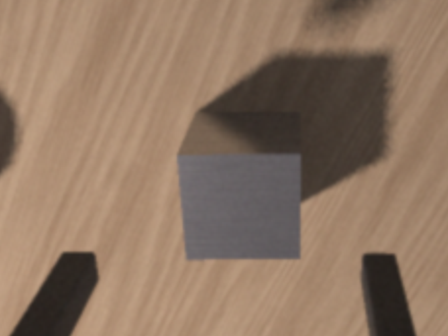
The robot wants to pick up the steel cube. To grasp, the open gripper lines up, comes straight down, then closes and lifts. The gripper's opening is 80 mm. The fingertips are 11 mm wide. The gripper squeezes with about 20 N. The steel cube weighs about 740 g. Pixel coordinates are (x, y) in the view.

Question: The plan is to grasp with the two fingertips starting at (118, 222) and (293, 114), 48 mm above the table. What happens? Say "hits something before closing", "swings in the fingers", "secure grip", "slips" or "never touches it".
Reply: never touches it
